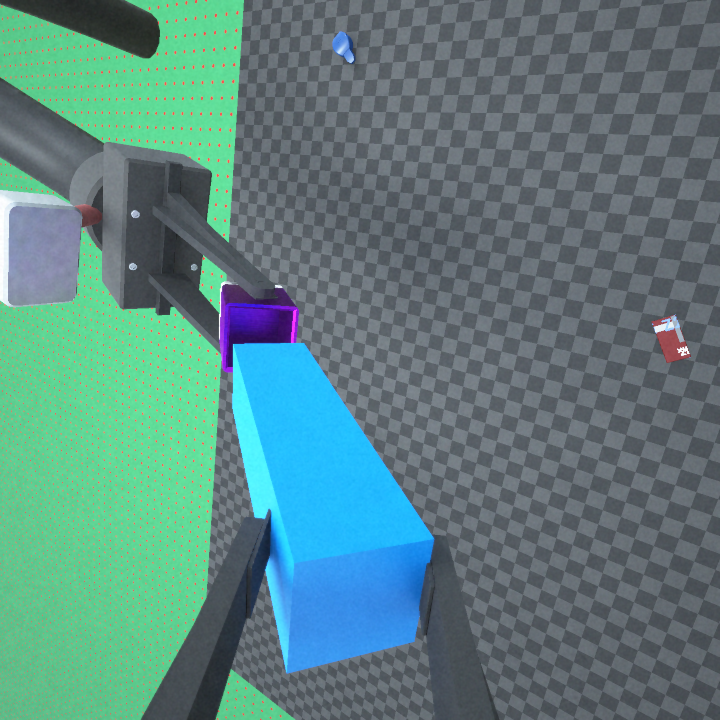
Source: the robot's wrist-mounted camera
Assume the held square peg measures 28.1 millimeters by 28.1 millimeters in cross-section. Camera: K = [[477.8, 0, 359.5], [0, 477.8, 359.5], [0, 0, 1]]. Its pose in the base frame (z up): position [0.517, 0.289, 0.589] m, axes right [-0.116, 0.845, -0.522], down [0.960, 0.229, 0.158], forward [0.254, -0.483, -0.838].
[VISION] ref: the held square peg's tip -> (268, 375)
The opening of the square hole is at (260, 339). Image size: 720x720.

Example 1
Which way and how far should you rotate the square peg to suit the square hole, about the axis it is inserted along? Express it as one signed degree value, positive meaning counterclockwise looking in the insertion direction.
-2°

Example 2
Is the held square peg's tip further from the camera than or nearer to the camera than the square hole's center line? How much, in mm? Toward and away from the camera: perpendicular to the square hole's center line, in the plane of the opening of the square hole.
5 mm further

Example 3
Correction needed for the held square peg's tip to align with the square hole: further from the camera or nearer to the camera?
Nearer

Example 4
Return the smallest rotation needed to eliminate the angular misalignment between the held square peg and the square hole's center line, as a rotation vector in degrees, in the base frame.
[2, -1, 1]

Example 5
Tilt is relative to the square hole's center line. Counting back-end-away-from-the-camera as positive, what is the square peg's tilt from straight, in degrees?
2 degrees

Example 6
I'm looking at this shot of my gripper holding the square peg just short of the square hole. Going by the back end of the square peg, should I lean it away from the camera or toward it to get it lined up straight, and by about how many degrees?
Toward the camera, 2°

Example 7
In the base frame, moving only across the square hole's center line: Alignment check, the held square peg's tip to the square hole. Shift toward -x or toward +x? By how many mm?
6 mm -x

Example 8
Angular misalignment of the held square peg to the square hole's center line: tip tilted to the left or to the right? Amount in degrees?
1° left

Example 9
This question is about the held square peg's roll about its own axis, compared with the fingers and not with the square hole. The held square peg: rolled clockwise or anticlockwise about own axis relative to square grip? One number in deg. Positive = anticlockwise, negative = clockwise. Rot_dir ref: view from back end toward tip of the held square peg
-1

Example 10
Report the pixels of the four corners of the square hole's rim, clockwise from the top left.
(230, 308), (294, 311), (288, 368), (227, 367)

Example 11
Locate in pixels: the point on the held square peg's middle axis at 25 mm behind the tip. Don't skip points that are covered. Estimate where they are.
(278, 402)

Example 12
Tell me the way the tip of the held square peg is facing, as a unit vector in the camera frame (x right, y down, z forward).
[-0.32, -0.36, 0.87]

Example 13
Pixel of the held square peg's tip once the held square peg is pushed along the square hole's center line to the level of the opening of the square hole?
(260, 351)
